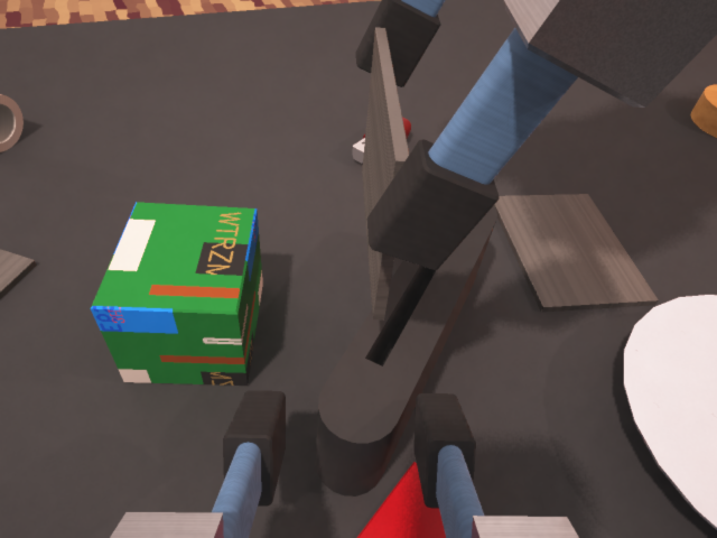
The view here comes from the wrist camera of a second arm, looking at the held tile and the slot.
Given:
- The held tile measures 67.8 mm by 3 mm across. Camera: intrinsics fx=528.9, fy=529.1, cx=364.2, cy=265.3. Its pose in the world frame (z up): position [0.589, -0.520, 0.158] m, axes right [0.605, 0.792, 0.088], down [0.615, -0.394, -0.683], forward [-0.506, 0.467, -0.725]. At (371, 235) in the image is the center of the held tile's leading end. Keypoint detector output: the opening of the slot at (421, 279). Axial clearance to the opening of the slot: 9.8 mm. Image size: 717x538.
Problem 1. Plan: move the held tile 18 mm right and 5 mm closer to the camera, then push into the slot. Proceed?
No. Turn the held tile 28.7° clockwise, as seen from its top. Then make that move, and guide it straight in.

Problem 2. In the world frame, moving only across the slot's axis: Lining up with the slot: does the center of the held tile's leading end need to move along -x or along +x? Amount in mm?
+x, 17 mm

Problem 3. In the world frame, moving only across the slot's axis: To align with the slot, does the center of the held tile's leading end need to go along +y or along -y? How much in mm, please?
+y, 8 mm

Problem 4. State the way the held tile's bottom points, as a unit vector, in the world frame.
[0.03, -0.01, -1.00]

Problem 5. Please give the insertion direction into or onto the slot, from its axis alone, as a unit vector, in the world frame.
[0.00, 0.00, -1.00]

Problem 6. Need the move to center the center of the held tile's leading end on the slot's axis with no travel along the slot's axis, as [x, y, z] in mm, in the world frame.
[16.9, 8.2, 0.0]

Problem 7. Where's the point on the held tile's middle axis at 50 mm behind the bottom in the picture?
(389, 83)

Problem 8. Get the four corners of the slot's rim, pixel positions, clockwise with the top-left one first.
(450, 214), (464, 219), (382, 366), (364, 358)

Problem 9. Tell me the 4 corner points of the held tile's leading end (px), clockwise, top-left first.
(362, 172), (370, 172), (384, 320), (372, 320)

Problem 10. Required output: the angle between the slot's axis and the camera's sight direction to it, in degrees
43.2°

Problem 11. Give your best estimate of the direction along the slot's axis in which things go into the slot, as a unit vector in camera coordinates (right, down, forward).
[-0.09, 0.68, 0.73]

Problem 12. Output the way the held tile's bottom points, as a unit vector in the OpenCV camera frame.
[-0.08, 0.71, 0.70]

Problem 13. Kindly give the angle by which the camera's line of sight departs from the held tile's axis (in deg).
48.5°

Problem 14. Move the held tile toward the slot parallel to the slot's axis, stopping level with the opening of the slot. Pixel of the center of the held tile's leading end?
(368, 257)

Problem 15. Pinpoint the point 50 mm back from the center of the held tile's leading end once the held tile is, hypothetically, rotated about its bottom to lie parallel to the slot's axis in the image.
(391, 87)
